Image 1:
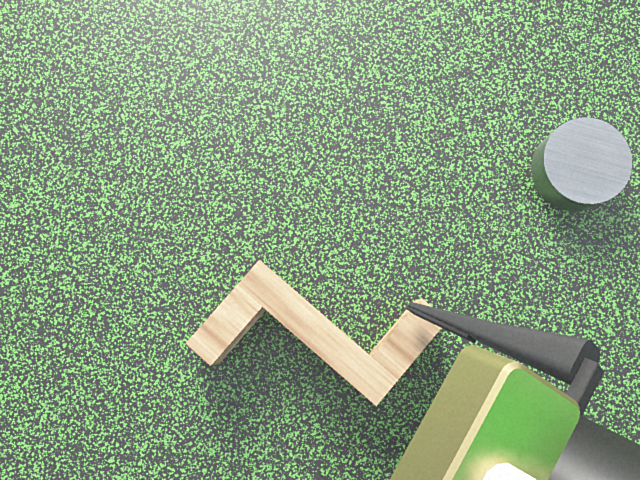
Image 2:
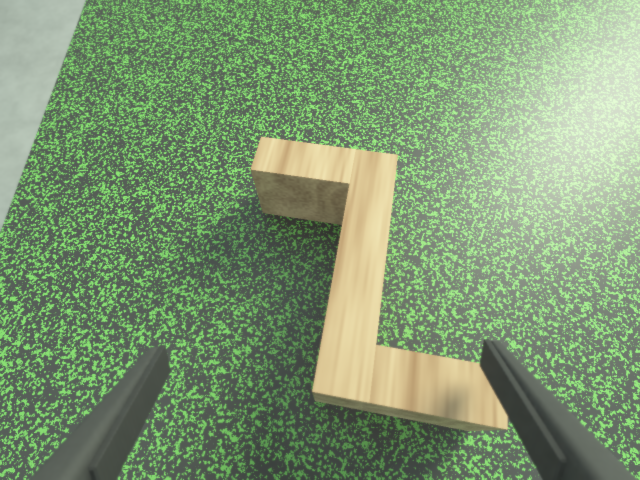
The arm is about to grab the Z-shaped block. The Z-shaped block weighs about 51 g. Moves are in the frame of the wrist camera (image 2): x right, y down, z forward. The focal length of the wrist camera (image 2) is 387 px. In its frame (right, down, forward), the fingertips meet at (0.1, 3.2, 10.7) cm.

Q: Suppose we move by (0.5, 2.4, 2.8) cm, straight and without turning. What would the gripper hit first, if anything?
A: The Z-shaped block
